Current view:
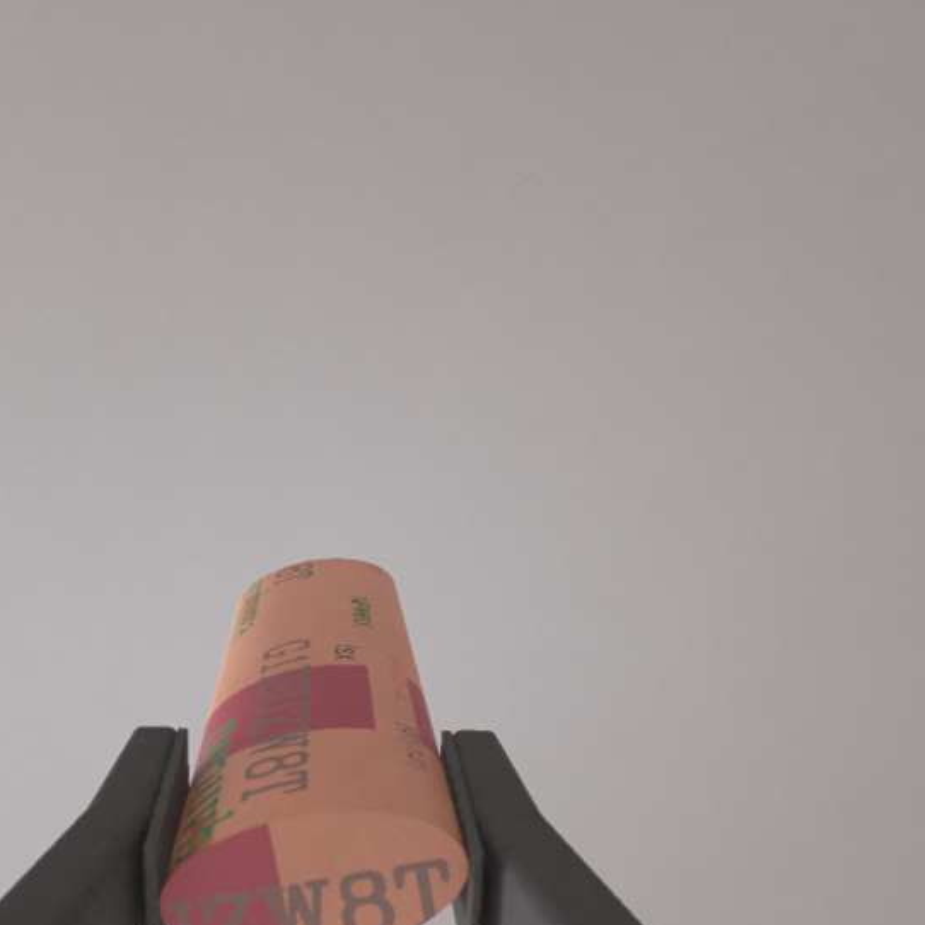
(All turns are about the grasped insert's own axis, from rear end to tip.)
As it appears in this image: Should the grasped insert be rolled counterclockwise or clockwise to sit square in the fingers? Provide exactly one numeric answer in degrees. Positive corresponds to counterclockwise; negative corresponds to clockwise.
-11.1
